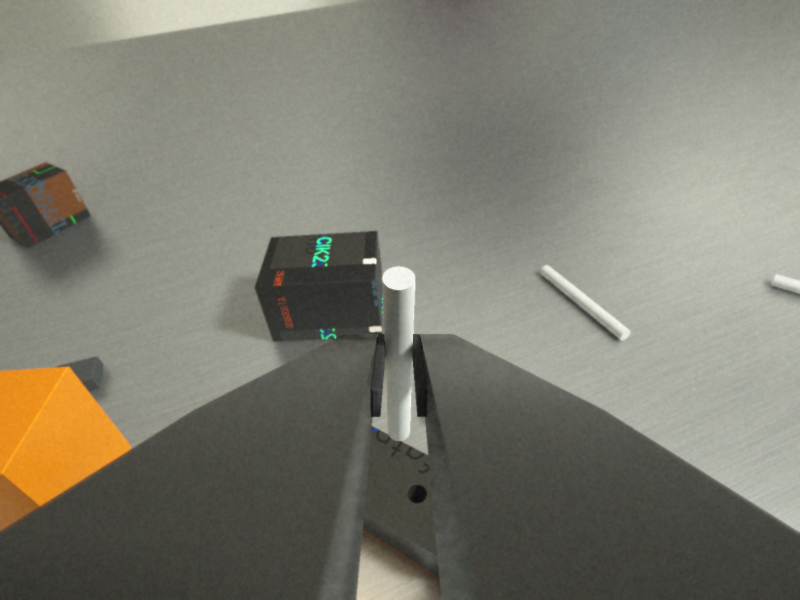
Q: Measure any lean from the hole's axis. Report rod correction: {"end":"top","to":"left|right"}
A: {"end":"top","to":"left"}

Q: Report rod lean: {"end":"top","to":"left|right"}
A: {"end":"top","to":"right"}

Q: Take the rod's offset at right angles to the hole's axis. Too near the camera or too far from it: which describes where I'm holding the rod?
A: Too near the camera.

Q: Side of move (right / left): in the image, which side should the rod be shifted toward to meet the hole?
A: Right

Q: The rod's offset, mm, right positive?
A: -3.3 mm

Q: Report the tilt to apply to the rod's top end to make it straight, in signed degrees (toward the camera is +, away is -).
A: -6°

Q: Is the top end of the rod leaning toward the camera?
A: Yes
